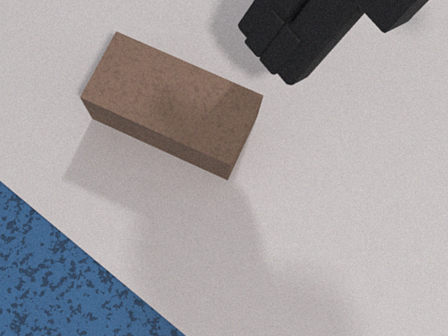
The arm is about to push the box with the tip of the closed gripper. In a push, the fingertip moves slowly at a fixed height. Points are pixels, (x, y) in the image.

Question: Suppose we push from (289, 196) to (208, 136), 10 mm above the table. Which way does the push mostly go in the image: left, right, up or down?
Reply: left

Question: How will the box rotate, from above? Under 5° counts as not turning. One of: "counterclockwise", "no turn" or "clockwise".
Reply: no turn
